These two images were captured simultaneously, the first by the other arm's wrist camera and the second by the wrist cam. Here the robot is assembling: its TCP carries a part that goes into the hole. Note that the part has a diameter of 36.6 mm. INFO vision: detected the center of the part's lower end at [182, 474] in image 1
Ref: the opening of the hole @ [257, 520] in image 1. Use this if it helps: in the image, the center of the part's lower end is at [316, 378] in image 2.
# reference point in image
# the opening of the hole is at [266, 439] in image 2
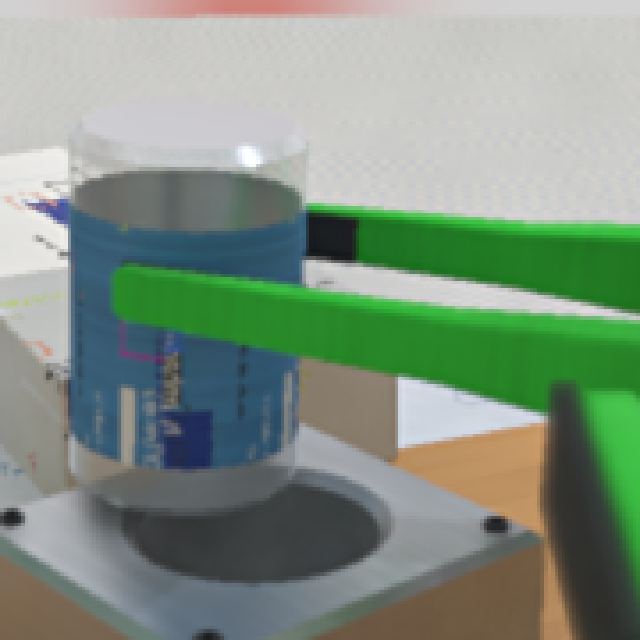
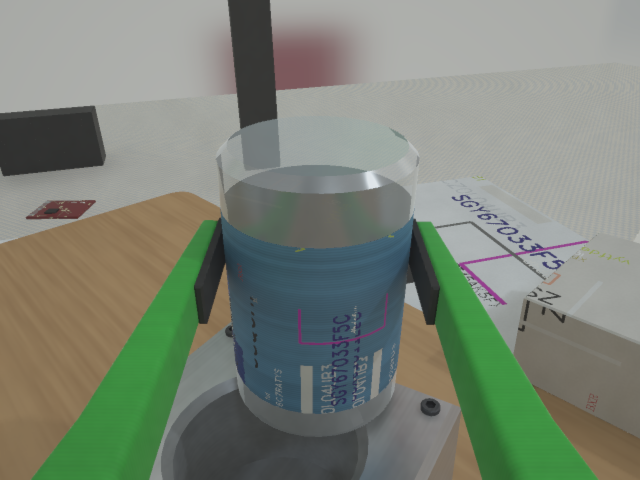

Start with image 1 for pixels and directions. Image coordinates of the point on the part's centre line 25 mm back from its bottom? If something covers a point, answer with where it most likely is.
[185, 329]
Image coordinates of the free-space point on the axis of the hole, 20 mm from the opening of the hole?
[255, 402]
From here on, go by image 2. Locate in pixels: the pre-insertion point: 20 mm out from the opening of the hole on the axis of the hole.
[258, 364]
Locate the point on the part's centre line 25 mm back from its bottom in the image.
[317, 291]
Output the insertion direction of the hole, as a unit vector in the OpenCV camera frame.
[0.03, 0.89, 0.46]
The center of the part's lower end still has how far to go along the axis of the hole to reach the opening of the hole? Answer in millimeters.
1.0 mm
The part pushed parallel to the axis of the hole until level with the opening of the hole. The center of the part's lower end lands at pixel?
[316, 381]
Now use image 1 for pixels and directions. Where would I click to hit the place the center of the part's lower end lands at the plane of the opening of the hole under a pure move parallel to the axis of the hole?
[182, 480]
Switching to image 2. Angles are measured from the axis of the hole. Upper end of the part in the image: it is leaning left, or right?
right
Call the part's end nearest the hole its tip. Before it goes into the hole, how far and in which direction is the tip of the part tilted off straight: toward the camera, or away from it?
3° away from the camera
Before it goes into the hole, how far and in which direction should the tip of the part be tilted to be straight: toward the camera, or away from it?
3° toward the camera
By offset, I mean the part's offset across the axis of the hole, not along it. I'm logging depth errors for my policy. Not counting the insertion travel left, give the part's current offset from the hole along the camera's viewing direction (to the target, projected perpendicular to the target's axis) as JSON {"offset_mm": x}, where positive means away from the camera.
{"offset_mm": 15.8}
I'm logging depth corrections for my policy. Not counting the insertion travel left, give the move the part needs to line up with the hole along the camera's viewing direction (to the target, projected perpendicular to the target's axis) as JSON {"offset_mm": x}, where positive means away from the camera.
{"offset_mm": -15.8}
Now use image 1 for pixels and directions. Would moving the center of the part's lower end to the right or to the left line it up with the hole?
Right
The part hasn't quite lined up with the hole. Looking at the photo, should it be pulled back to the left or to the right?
It should be pulled back to the right.
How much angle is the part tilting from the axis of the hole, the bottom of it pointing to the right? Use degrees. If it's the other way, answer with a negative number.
-3
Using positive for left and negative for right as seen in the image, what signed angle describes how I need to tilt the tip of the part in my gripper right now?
-3°
